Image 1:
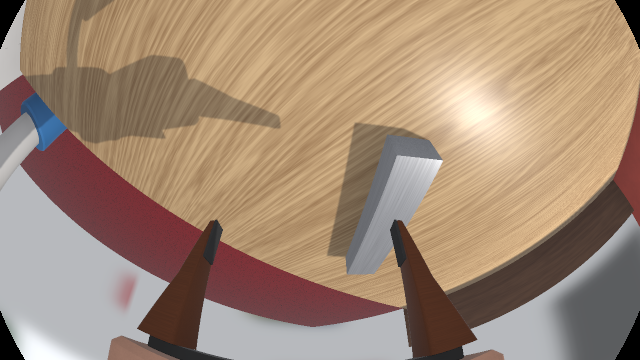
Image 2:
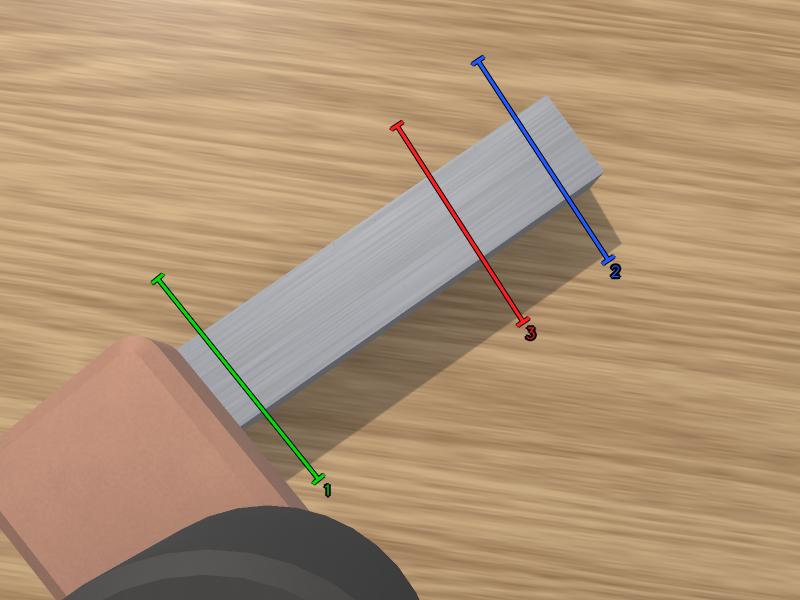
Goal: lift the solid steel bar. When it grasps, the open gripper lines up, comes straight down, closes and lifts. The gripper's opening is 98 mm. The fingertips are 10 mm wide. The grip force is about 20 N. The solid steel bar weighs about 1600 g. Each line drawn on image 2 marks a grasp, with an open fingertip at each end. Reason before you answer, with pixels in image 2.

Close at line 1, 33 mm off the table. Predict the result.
Open fingertips: [157, 278] and [318, 479]
Way in: clear.
Between the pads: nothing. They close 6 mm short of it.
Answer: The fingers miss it, and close on air.
